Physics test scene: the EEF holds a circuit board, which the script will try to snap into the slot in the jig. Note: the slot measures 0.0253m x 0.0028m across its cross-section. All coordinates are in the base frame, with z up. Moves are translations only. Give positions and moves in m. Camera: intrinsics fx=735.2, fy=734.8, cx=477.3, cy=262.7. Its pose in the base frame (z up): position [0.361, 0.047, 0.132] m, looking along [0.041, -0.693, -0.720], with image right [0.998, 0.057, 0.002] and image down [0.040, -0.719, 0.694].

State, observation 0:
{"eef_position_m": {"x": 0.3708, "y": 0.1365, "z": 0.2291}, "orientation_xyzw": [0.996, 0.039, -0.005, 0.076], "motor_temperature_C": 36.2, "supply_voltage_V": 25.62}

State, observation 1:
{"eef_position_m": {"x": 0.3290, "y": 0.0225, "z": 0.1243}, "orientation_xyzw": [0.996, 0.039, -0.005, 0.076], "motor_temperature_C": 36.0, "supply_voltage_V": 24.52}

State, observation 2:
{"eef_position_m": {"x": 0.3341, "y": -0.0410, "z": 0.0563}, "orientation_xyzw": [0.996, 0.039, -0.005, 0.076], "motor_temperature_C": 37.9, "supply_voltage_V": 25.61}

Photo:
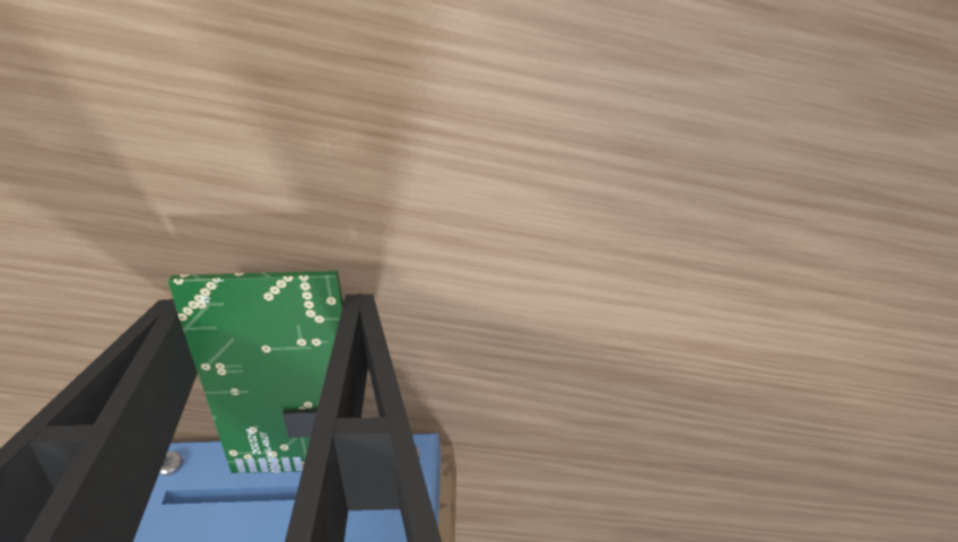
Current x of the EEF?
0.3341 m
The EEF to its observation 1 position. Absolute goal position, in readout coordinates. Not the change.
{"x": 0.3290, "y": 0.0225, "z": 0.1243}
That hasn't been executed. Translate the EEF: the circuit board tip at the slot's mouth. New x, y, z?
{"x": 0.3198, "y": -0.0519, "z": 0.0559}
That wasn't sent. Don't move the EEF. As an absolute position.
{"x": 0.3341, "y": -0.0410, "z": 0.0563}
